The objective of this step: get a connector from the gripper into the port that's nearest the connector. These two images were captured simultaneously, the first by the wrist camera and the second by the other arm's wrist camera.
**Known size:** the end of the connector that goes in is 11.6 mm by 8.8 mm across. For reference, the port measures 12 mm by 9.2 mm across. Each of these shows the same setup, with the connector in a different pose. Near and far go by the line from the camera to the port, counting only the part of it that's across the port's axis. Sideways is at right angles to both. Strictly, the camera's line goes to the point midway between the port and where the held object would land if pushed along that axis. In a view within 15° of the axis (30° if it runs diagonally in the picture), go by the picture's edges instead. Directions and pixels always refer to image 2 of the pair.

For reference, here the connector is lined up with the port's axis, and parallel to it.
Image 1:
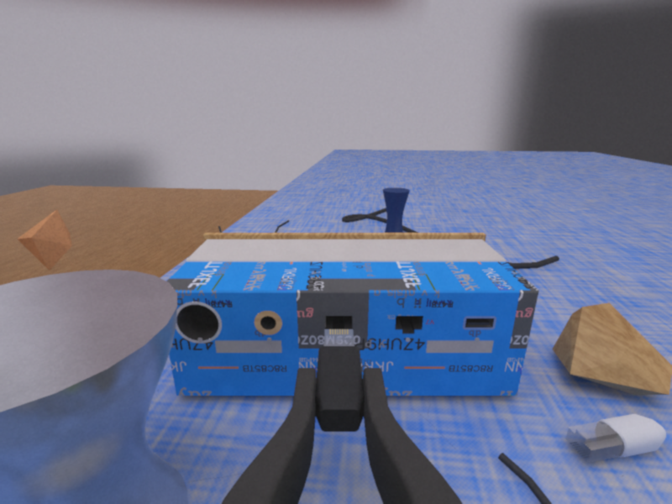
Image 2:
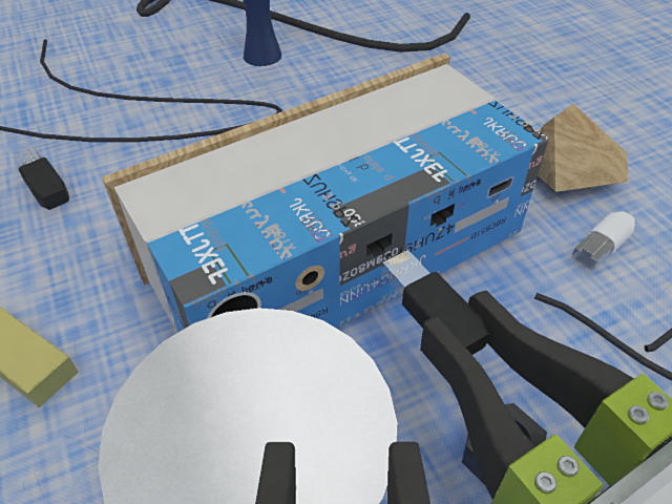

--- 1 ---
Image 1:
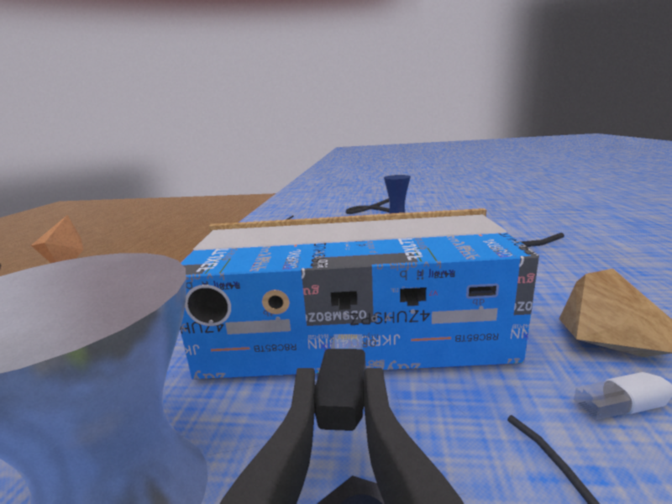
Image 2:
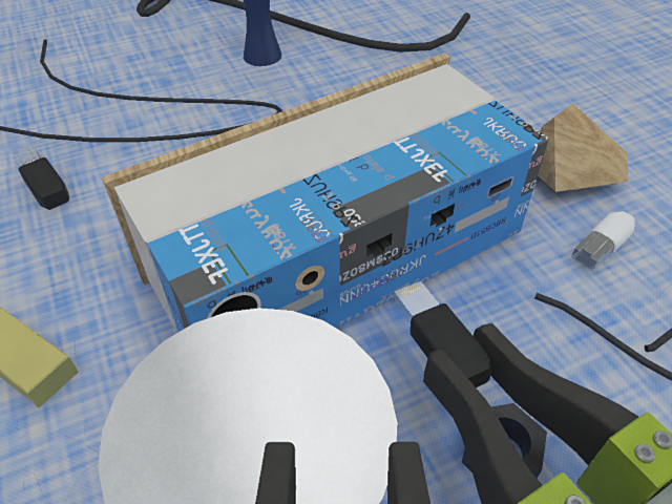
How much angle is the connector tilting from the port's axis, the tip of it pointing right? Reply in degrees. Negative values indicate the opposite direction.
3
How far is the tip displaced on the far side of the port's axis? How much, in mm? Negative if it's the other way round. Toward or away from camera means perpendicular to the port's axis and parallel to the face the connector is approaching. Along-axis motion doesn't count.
9.7
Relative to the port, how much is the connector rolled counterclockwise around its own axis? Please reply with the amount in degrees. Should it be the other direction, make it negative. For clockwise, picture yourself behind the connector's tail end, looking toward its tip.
0
